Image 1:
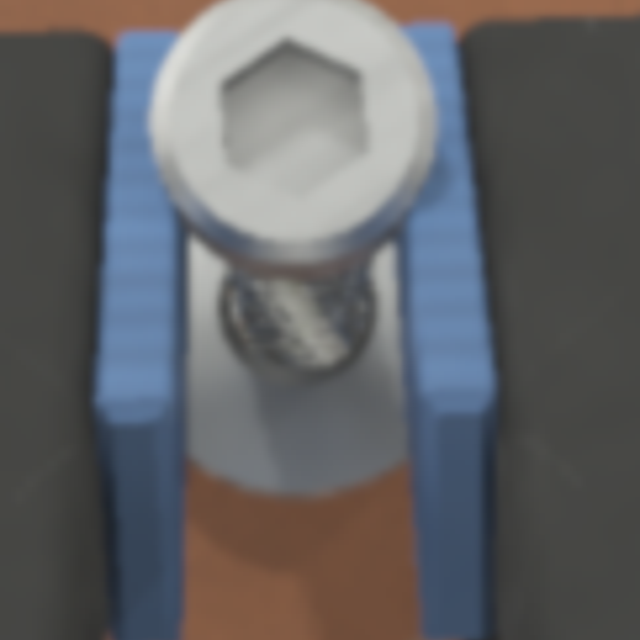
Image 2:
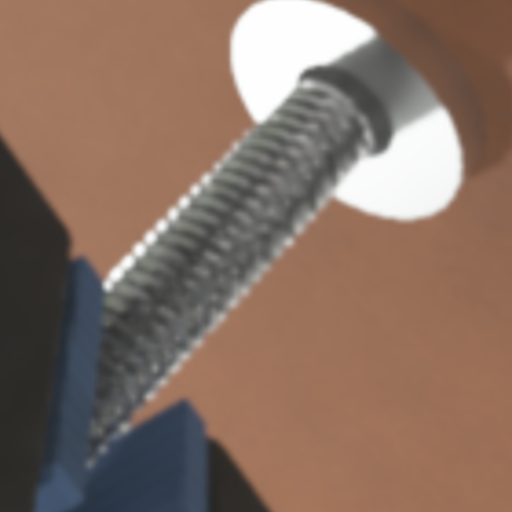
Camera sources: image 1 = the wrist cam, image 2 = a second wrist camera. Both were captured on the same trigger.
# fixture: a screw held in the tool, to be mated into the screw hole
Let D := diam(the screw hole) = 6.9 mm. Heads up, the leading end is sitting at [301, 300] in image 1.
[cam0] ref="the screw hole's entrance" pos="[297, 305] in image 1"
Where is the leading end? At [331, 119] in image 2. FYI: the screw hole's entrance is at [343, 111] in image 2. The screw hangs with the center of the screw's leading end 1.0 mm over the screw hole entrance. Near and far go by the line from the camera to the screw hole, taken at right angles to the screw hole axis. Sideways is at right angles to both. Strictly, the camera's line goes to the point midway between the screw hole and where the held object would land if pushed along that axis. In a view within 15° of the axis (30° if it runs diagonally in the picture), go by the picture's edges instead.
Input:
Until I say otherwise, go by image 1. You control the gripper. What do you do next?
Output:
It's lined up and straight, so push it straight in.
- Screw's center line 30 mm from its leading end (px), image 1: [294, 148]
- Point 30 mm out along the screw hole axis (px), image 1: [292, 156]
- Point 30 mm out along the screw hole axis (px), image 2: [1, 479]
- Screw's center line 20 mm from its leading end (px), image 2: [112, 357]
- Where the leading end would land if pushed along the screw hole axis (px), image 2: [342, 108]
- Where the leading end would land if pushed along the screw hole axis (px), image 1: [302, 304]

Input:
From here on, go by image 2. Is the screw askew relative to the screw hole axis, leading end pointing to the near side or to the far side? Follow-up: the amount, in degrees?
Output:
Near side, 0.2 degrees
